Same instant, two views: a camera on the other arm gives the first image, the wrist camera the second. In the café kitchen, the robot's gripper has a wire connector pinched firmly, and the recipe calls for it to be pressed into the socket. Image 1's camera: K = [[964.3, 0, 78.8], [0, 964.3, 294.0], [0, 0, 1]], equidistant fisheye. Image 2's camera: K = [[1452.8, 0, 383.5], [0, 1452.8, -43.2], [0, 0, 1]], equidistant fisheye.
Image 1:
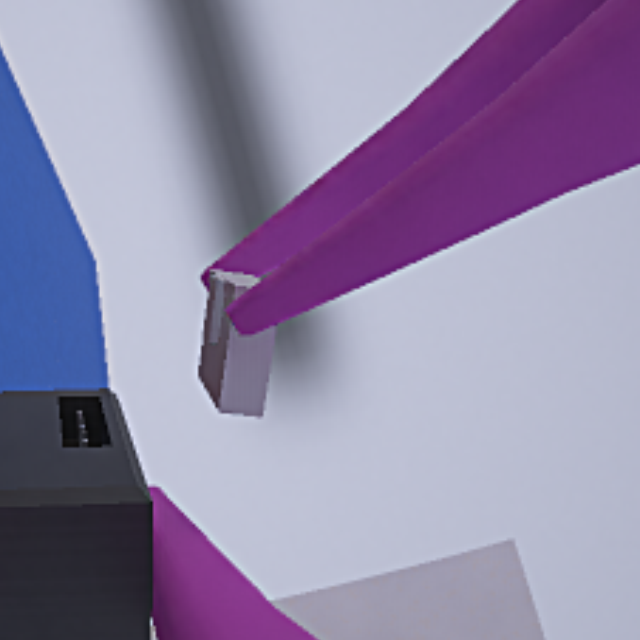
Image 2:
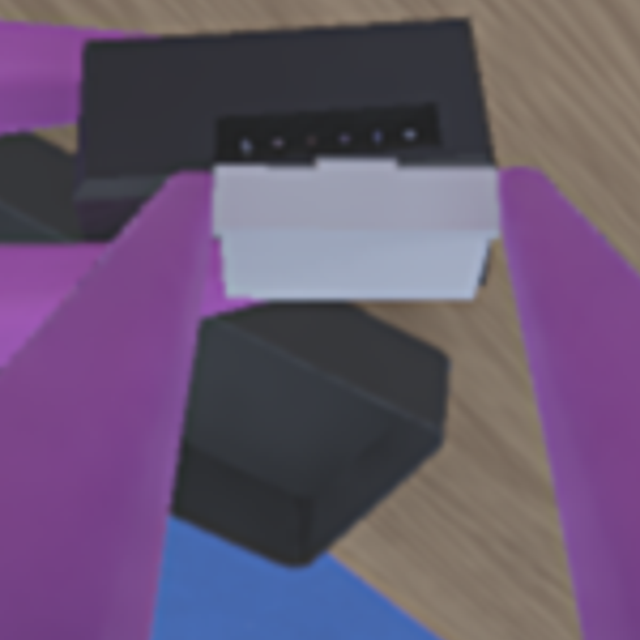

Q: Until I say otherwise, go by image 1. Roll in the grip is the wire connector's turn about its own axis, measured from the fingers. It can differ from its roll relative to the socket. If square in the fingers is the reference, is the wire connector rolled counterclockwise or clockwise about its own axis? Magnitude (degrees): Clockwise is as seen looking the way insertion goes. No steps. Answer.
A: 0 degrees

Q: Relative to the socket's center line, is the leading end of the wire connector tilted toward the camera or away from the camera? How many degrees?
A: Toward, 3 degrees

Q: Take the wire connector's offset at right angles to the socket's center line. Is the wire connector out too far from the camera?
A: Yes

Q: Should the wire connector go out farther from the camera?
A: No

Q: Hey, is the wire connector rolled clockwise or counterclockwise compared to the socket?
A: Clockwise

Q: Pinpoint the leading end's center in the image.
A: (227,396)

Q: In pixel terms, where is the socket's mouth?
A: (82,419)

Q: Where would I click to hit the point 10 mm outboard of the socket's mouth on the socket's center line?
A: (81,357)

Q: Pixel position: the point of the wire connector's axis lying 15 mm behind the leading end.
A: (240,303)

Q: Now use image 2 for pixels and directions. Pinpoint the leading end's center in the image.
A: (349,273)

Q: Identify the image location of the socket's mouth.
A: (327,131)

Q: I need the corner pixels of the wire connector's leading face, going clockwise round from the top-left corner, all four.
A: (228,245), (469,247), (472,299), (226,298)

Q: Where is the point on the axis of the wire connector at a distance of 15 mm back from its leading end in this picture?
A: (355,215)

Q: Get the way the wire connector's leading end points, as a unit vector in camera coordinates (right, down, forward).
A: [-0.06, 0.60, 0.80]

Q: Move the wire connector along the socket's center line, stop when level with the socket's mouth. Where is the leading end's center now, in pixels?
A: (350,285)

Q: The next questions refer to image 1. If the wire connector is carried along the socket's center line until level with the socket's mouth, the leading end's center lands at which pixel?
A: (227,411)

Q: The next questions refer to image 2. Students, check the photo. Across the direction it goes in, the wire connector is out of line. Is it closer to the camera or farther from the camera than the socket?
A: Closer

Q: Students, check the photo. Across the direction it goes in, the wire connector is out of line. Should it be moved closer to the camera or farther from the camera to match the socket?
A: Farther

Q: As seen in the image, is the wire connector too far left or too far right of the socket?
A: Too far right

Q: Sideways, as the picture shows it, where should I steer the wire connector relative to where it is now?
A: Further left

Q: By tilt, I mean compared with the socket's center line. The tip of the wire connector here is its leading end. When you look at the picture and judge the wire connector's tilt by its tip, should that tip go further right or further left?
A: The tip should go further right.
